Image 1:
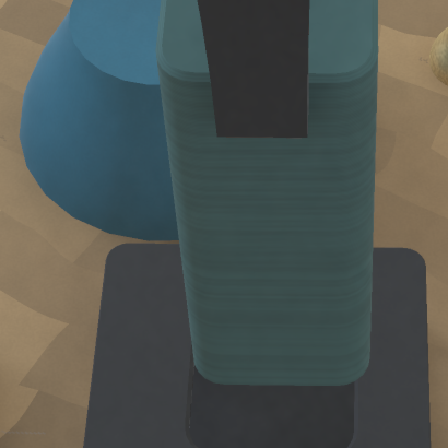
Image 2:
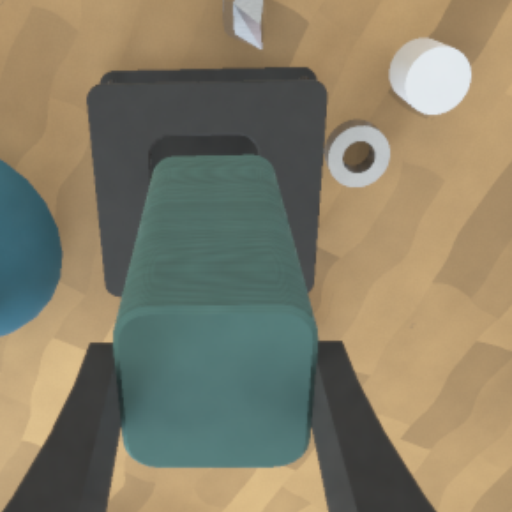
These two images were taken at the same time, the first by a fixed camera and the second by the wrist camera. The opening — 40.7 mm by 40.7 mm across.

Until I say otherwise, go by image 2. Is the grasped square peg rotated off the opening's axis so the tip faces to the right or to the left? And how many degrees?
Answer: 1° left
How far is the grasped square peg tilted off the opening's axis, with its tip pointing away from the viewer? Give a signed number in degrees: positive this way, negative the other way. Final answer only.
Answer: -1
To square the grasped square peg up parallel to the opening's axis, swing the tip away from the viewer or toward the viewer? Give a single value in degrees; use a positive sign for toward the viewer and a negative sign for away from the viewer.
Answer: -1
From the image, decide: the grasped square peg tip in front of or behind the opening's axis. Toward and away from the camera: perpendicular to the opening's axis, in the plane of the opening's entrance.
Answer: In front
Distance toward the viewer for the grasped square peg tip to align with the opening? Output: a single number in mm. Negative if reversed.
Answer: -3.3
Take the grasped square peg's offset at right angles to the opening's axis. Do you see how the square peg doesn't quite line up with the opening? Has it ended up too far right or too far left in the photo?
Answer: It's ended up too far right.
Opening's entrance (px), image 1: [273, 382]
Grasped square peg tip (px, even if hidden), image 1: [283, 312]
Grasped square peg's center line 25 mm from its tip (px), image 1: [280, 250]
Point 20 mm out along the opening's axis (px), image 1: [272, 339]
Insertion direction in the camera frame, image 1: [0.00, 0.64, 0.77]
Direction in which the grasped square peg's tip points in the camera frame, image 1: [0.01, 0.64, 0.77]
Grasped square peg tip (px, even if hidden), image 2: [213, 214]
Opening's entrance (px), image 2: [204, 190]
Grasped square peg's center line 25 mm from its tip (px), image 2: [214, 242]
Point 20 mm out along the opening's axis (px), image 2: [203, 206]
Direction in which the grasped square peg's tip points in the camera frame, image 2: [0.02, -0.52, 0.85]
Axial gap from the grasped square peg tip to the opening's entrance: 37.2 mm
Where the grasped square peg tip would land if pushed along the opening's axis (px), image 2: [214, 182]
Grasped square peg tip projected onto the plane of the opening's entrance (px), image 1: [285, 396]
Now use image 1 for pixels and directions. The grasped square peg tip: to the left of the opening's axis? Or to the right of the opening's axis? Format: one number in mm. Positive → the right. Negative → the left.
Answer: 2.9
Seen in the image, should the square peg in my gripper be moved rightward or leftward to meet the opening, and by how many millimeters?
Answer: Leftward, 2.9 mm
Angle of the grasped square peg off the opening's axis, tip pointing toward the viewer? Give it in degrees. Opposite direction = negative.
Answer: -1
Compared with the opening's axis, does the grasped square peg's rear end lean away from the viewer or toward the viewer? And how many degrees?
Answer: 1° toward
